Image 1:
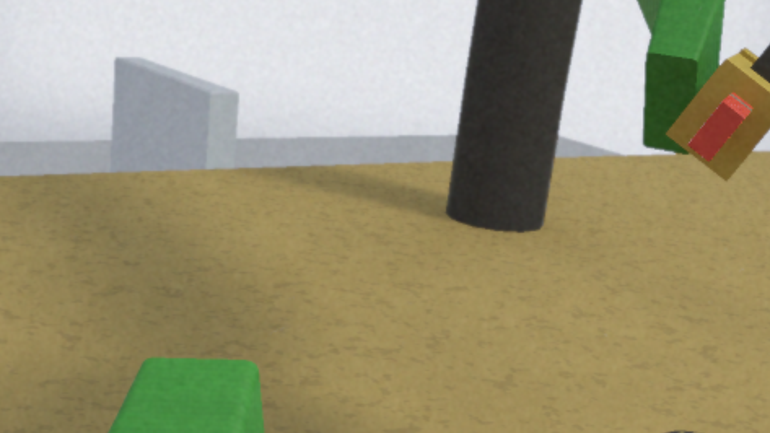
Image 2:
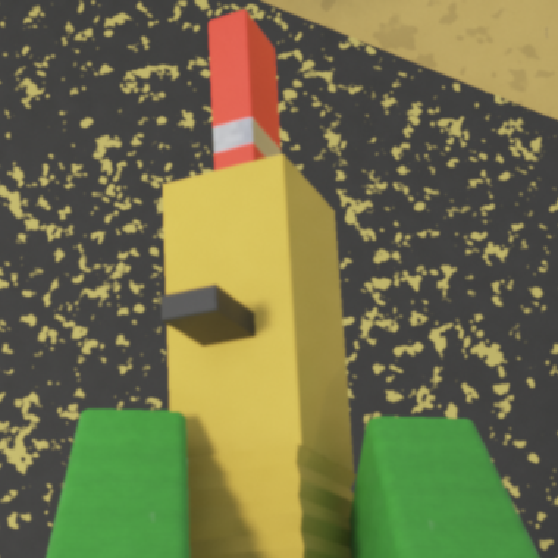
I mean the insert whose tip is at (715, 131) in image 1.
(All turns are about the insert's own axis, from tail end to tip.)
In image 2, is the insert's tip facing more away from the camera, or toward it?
away
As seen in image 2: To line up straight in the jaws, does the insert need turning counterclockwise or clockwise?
clockwise
